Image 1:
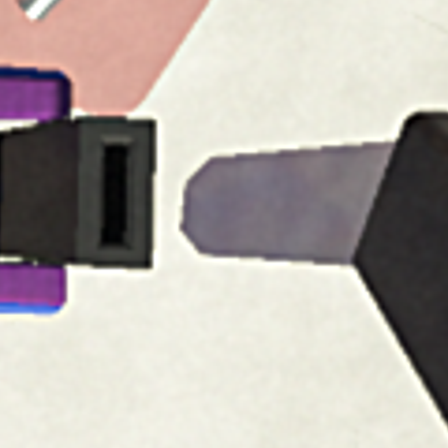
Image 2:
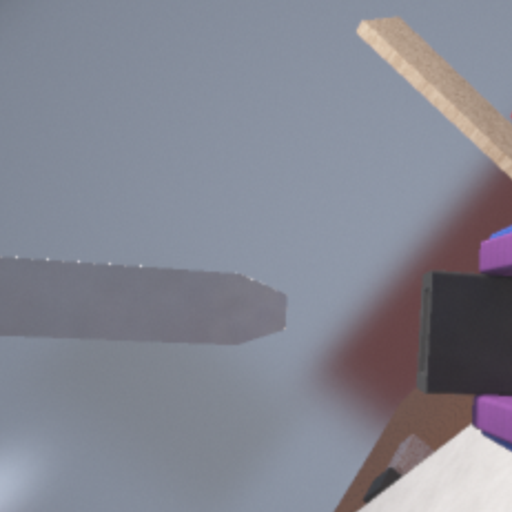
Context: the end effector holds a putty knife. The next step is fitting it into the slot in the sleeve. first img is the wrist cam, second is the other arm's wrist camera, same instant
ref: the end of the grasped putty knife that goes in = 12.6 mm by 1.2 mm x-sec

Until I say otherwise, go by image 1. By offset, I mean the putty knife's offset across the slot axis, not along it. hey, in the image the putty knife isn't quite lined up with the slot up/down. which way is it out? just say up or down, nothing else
down
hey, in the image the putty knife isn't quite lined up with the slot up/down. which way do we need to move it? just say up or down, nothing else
up
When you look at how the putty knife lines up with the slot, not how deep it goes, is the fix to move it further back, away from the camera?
Yes
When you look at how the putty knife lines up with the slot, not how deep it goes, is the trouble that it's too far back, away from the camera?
No
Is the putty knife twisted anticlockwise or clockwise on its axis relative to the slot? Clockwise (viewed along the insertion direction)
Clockwise
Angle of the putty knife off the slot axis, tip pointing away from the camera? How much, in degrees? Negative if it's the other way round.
1.2
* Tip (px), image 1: (184, 206)
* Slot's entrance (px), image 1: (116, 192)
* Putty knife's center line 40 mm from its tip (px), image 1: (344, 205)
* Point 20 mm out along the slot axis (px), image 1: (174, 190)
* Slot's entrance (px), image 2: (424, 331)
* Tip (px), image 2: (286, 312)
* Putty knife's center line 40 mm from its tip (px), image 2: (29, 297)
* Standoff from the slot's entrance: 25.6 mm
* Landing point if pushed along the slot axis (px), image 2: (425, 319)
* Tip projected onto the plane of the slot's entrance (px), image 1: (109, 206)
